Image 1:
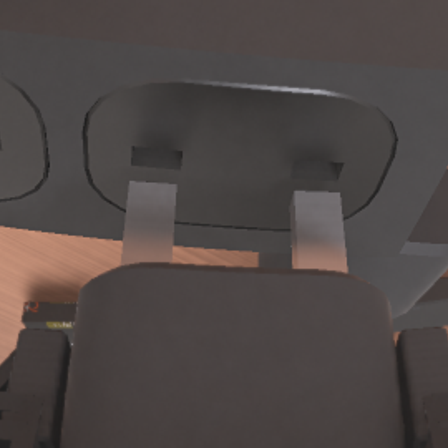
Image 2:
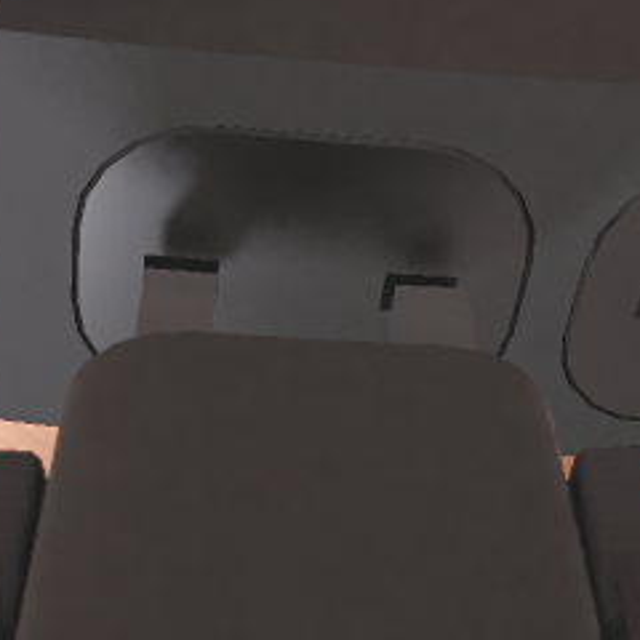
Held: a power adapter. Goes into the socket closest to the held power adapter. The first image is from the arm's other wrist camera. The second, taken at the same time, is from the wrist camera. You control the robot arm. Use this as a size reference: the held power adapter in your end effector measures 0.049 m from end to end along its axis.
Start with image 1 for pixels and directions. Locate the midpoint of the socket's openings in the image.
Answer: (237, 165)
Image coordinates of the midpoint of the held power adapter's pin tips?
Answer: (234, 193)
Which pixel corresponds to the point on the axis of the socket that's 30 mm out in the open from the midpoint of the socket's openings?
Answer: (233, 372)
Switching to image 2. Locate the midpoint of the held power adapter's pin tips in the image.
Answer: (304, 293)
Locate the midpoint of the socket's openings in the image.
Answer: (300, 286)
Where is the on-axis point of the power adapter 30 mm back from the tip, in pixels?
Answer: (307, 560)
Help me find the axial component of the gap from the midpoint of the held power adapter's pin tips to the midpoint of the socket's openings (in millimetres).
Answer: 3.3 mm
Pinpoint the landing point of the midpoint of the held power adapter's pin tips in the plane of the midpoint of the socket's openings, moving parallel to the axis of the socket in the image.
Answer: (304, 270)
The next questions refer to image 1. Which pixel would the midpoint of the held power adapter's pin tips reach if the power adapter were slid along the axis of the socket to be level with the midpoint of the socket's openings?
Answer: (234, 173)
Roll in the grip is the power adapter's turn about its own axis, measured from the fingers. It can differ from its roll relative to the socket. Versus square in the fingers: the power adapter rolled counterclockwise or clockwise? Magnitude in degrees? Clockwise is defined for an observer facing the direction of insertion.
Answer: clockwise, 5°
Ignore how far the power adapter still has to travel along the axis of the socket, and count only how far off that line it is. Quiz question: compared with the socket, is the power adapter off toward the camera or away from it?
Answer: Away from it
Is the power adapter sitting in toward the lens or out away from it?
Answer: out
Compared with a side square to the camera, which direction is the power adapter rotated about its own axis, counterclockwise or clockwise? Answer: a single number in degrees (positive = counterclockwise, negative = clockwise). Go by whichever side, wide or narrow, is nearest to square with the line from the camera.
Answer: -5
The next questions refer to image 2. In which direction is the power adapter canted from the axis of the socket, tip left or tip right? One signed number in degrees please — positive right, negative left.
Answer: 1
